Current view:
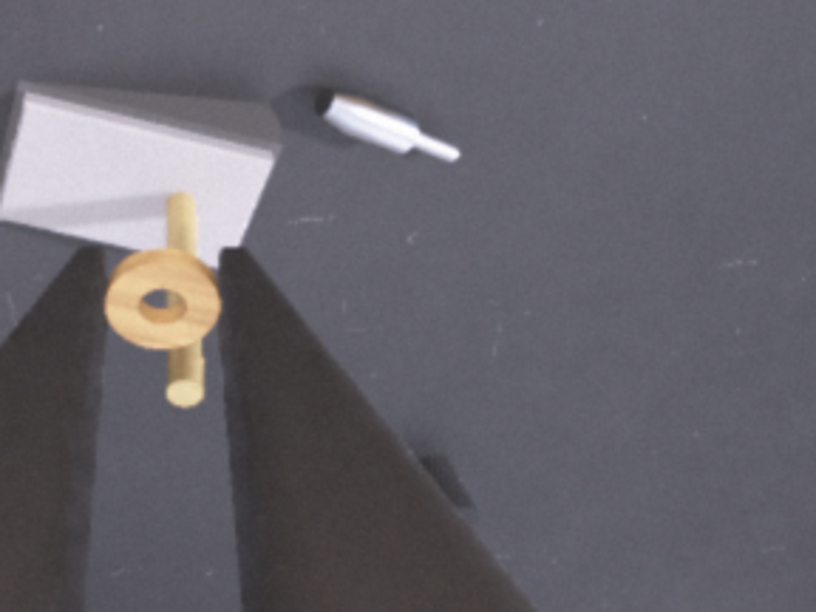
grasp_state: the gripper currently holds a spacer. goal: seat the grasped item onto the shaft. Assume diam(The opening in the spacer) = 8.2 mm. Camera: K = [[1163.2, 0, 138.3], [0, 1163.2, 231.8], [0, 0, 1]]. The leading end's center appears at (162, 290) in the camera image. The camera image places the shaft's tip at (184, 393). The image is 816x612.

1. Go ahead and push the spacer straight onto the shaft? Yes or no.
No. Move the spacer 4 mm right and 26 mm to the far side. Then guide it straight on.
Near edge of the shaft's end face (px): (184, 380)
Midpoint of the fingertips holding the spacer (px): (162, 284)
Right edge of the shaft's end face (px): (203, 393)
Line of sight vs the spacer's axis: 41°
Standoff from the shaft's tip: 1 mm
